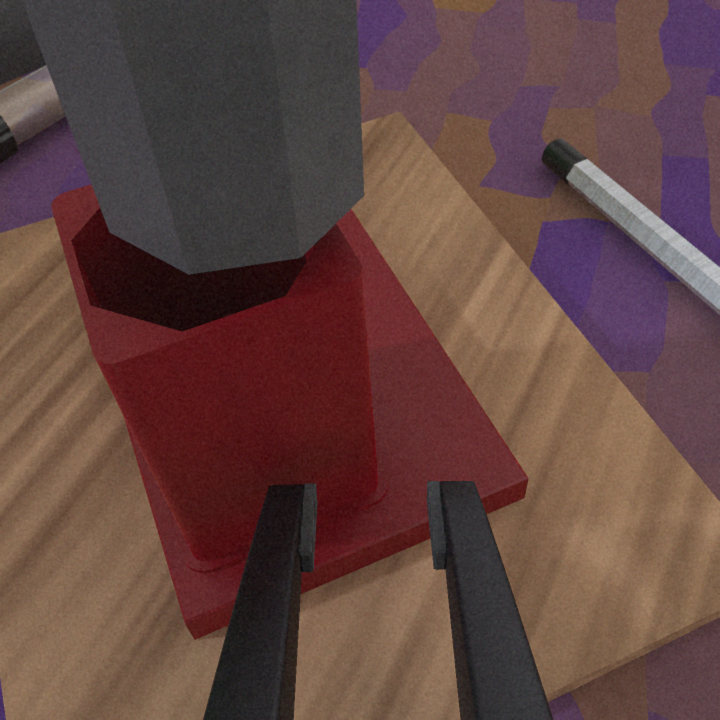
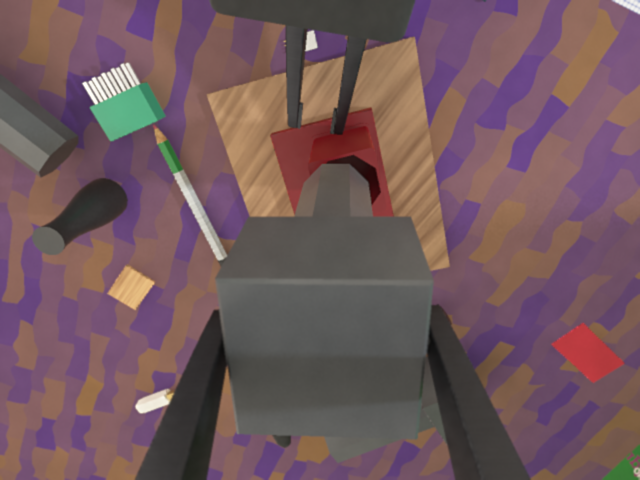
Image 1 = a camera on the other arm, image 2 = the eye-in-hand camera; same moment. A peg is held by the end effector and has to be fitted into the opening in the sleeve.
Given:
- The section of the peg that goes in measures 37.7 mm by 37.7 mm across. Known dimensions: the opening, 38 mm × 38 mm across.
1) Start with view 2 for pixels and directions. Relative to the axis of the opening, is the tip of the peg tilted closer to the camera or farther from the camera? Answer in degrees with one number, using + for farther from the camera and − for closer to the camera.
0.9
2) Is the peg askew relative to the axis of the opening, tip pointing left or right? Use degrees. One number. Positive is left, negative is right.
-1.0
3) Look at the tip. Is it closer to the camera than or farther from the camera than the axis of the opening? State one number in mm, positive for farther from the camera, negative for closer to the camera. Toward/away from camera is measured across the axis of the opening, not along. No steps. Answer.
1.8
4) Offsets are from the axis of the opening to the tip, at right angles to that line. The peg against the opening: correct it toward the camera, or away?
toward the camera
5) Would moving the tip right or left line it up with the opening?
Right
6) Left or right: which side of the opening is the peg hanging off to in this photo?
left
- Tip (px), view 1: [234, 180]
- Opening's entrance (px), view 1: [198, 233]
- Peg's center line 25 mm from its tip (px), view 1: [203, 26]
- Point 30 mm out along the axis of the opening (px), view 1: [149, 60]
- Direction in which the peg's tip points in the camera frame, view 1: [0.04, 0.62, 0.79]
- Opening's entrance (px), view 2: [347, 187]
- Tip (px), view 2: [336, 194]
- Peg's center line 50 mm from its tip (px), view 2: [333, 228]
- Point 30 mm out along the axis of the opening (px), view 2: [349, 205]
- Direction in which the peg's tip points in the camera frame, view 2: [0.06, -0.42, 0.90]
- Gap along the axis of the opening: 7.7 mm
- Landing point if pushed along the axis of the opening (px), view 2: [336, 190]
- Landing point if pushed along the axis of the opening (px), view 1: [243, 218]
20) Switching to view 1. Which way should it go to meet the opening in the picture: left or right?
Left
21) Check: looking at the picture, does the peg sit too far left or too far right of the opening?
Too far right
